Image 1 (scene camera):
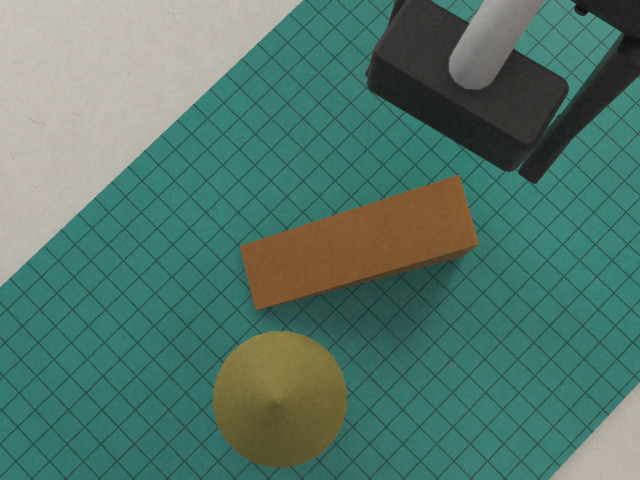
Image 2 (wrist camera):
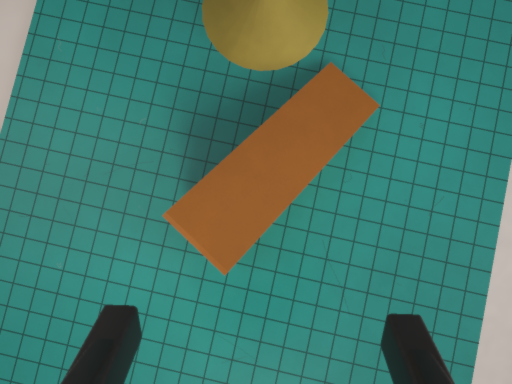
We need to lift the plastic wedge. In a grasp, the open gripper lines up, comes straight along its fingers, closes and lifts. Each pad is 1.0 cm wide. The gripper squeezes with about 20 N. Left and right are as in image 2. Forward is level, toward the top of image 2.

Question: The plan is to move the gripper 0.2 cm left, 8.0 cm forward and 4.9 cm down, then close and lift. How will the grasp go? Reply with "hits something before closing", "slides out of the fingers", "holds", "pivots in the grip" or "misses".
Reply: misses

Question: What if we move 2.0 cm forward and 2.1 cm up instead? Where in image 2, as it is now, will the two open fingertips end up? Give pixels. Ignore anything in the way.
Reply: (111, 259) and (410, 268)

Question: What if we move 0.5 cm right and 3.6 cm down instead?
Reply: (186, 295) and (366, 301)

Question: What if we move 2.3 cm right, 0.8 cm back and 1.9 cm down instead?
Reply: (228, 330) and (435, 337)
